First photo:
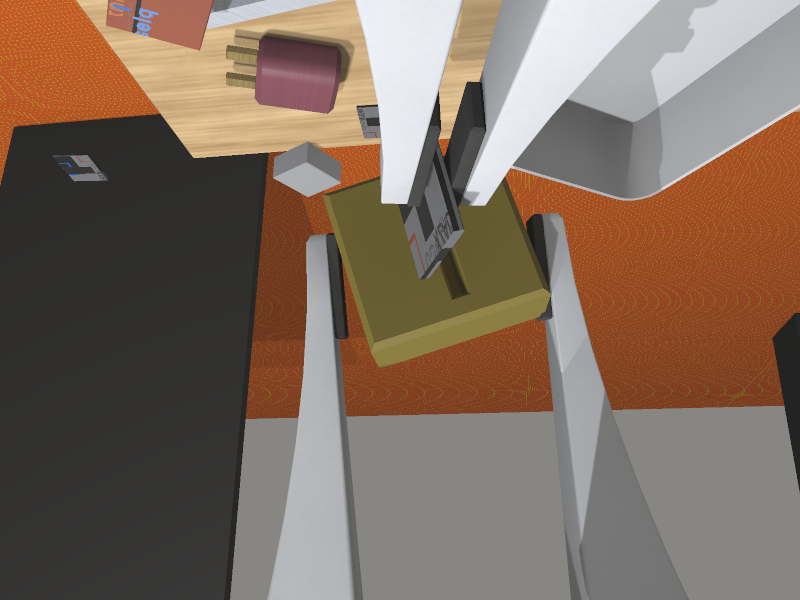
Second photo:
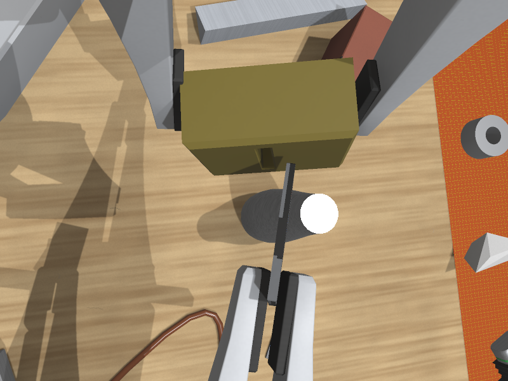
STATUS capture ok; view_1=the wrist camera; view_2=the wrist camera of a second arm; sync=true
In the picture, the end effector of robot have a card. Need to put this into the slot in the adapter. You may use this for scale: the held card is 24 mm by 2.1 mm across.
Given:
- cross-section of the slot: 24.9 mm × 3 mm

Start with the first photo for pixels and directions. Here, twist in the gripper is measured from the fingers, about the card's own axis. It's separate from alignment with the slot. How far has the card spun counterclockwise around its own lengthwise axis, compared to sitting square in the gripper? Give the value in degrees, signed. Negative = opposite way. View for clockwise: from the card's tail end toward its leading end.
14.4
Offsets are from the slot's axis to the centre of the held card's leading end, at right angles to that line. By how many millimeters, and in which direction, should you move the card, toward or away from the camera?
2.9 mm toward the camera
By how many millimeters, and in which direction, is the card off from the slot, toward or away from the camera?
2.9 mm away from the camera
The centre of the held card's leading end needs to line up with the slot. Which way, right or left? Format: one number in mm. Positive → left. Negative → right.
-6.2
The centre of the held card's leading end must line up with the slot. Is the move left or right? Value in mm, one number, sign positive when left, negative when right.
-6.2
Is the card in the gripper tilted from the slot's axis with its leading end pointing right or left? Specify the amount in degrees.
left, 12.5°
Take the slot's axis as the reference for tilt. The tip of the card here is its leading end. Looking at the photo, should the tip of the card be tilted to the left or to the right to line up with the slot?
To the right.
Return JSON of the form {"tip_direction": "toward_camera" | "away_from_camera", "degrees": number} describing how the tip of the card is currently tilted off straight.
{"tip_direction": "away_from_camera", "degrees": 6.0}
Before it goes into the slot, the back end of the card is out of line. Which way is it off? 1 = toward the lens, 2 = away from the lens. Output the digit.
1
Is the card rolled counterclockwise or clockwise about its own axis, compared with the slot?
clockwise
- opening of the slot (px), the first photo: (441, 240)
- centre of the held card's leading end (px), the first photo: (408, 223)
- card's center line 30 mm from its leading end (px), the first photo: (436, 167)
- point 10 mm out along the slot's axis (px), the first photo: (439, 221)
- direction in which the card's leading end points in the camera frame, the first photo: [-0.14, 0.21, 0.97]
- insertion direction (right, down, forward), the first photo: [0.08, 0.29, 0.95]
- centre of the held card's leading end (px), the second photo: (289, 177)
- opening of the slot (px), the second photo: (266, 159)
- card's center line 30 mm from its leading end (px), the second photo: (273, 295)
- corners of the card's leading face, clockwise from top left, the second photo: (286, 162), (295, 163), (292, 191), (284, 190)
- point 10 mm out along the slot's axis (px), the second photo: (268, 199)
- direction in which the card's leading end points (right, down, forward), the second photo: [0.15, -0.95, 0.26]
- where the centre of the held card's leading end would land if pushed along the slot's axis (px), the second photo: (288, 161)
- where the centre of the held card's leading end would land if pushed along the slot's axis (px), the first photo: (410, 231)
